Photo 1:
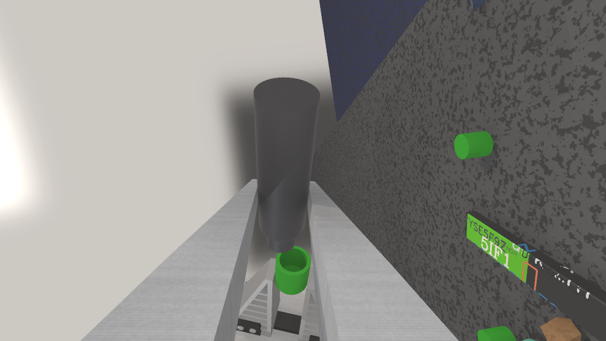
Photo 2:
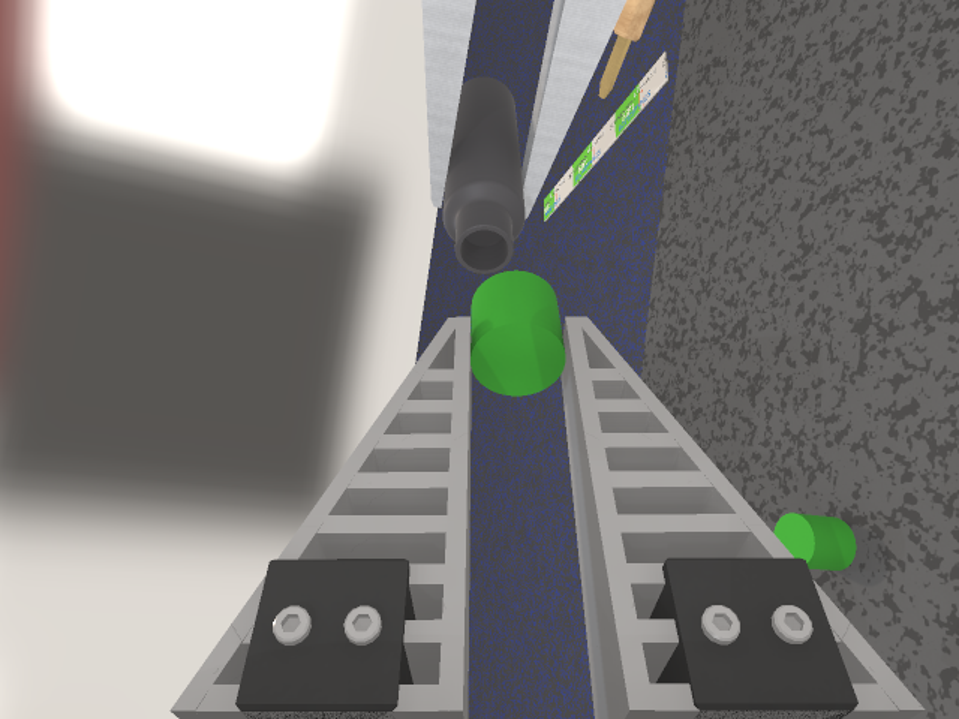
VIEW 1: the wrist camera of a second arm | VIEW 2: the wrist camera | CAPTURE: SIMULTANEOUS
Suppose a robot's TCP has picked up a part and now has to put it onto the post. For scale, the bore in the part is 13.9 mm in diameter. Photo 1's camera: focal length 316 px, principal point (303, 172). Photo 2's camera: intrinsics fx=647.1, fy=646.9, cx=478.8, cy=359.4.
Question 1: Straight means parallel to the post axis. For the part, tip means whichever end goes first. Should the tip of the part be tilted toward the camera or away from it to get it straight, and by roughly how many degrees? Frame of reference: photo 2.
Toward the camera, 4°

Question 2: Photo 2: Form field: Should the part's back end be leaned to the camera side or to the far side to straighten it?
The back end should be leaned 4° to the far side.

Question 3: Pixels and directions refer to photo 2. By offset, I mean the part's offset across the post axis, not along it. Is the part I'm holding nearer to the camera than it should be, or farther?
It's farther than it should be.

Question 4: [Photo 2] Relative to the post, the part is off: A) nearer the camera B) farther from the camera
B

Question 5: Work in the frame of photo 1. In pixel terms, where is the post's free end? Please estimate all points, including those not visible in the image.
(281, 240)

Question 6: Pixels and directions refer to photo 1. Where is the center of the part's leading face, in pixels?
(293, 259)

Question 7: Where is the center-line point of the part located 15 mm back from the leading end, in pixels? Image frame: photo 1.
(291, 276)

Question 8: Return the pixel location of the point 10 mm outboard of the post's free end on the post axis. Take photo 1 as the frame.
(280, 252)

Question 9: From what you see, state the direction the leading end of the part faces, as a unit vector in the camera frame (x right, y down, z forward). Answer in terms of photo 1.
[0.08, -0.77, -0.63]

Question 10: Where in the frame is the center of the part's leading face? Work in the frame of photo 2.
(514, 306)

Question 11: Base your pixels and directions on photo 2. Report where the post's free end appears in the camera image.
(484, 250)

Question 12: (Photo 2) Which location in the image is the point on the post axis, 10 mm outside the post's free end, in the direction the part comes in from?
(484, 277)

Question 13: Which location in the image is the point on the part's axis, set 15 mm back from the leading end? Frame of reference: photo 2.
(517, 352)

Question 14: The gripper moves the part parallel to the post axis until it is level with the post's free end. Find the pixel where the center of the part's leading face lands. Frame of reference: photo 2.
(511, 258)

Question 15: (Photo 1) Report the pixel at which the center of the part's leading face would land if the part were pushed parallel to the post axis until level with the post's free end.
(295, 239)
